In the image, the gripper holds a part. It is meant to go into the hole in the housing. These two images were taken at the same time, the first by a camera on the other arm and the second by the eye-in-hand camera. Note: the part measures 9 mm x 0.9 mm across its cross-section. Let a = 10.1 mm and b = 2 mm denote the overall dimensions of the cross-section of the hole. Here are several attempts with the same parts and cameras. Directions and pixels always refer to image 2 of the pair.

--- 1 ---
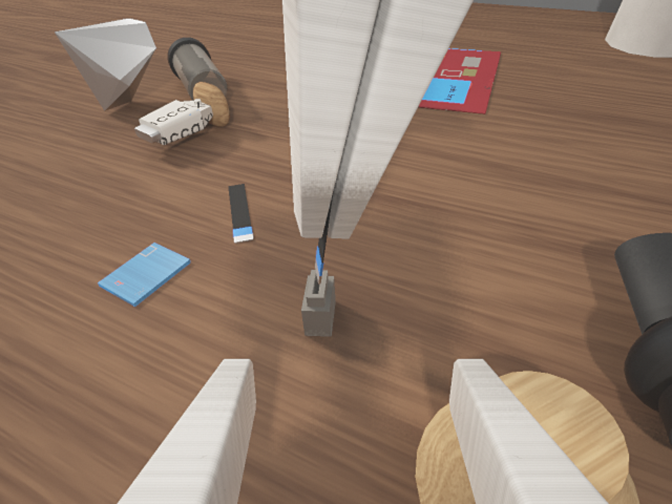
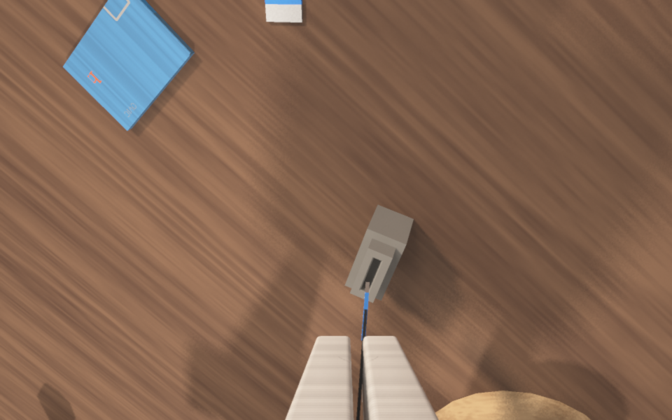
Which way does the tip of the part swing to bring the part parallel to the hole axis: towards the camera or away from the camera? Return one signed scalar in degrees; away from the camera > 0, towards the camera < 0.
0

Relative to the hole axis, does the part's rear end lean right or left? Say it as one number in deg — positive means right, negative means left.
10

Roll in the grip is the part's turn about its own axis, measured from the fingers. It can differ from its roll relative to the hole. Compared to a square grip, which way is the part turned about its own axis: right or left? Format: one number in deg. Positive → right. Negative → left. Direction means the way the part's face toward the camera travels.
2

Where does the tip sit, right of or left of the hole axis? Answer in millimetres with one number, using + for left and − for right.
-1

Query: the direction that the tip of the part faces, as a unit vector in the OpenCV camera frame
[0.09, -0.48, 0.87]

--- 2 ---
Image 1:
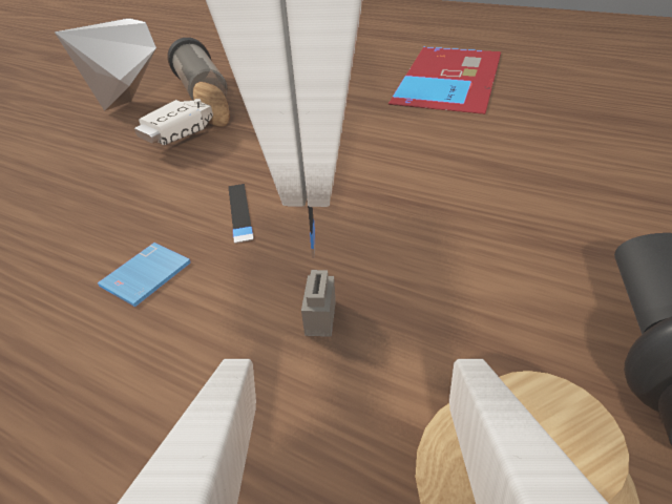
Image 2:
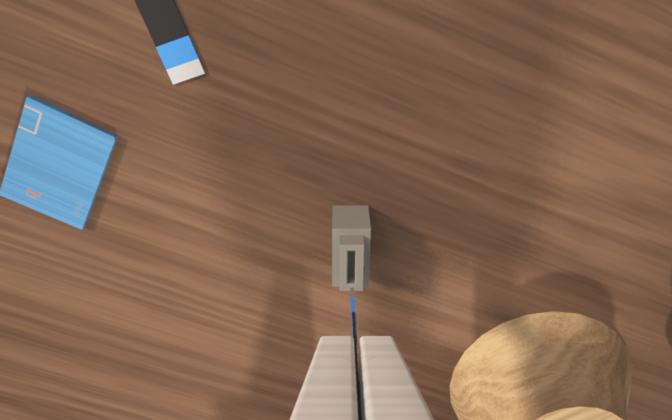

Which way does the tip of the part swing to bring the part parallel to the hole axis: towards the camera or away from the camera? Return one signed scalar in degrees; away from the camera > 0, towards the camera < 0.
-2

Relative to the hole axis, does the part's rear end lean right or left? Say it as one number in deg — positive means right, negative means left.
0

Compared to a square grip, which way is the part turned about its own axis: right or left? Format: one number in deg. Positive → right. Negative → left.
-4

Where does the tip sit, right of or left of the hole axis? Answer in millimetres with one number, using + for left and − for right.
0

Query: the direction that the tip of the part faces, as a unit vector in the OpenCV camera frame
[0.00, -0.41, 0.91]
